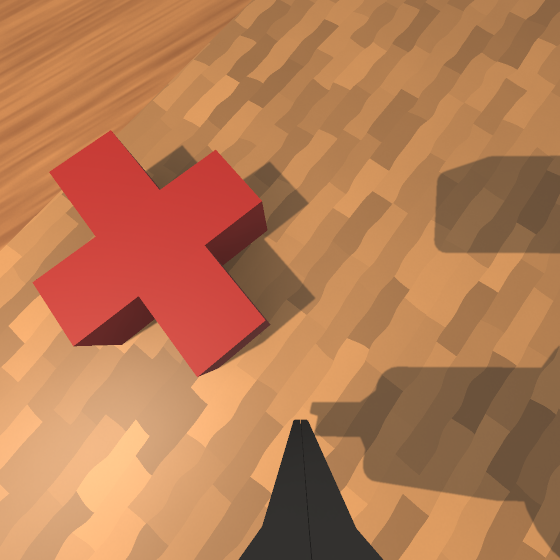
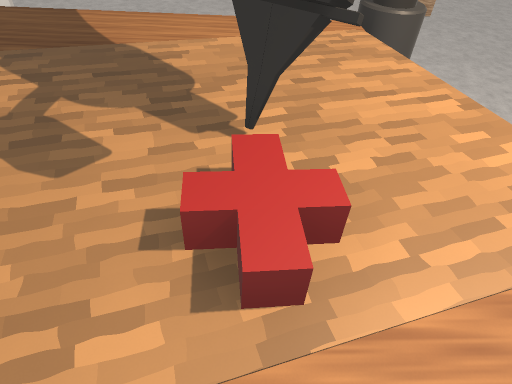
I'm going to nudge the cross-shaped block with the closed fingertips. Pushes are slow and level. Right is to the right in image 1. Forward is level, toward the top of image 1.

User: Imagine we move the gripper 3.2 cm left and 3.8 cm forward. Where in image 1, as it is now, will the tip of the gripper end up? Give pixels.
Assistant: (218, 319)

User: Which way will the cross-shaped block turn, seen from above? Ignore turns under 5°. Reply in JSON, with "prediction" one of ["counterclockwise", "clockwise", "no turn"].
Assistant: {"prediction": "no turn"}

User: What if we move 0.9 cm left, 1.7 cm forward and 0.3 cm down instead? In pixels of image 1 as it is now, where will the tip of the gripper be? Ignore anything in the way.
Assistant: (275, 374)

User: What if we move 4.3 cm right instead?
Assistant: (420, 424)
